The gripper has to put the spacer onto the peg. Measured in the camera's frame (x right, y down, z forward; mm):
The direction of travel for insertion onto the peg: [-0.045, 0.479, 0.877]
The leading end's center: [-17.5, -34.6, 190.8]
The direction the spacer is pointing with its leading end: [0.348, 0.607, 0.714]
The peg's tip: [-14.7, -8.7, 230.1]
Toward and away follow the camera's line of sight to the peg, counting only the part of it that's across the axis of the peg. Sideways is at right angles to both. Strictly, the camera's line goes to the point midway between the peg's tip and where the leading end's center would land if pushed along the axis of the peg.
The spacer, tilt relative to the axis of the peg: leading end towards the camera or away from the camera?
Towards

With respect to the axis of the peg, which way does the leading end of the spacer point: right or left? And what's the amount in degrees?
Right, 22.1°

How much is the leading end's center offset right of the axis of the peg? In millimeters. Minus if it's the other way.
-4.7

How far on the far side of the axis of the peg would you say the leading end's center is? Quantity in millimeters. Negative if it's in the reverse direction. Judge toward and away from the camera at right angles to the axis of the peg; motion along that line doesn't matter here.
4.2
